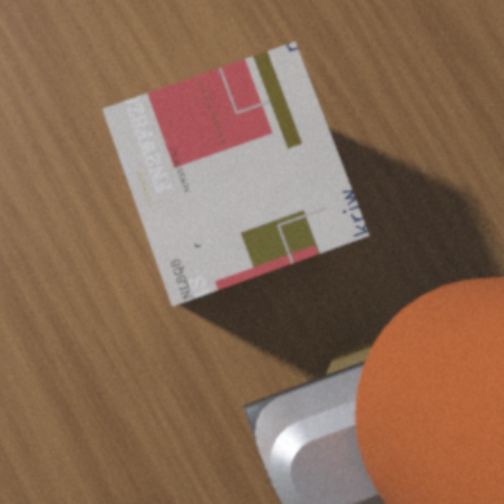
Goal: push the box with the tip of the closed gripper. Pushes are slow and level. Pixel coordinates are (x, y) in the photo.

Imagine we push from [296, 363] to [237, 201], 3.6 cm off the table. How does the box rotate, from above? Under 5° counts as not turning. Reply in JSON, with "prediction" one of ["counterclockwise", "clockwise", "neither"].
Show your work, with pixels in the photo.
In the photo, it goes mostly up.
The center of mass is at [229, 188].
The push's line passes through the center of mass.
Pushing up, through the center of mass, slides it with almost no turn.
Answer: {"prediction": "neither"}
